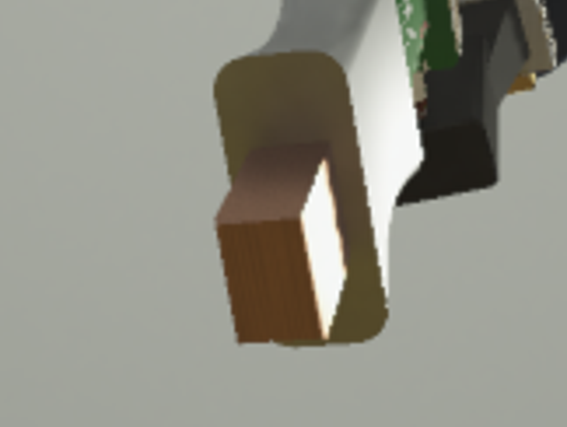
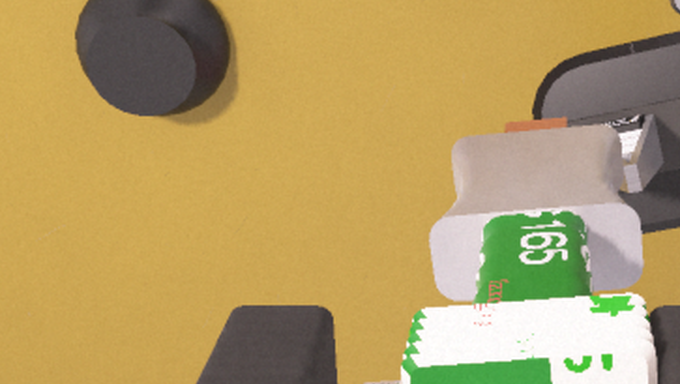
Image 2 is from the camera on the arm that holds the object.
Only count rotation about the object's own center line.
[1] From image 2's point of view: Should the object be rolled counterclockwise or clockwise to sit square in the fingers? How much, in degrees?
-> 6° clockwise
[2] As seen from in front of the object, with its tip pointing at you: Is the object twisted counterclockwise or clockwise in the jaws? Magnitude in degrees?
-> 6° clockwise
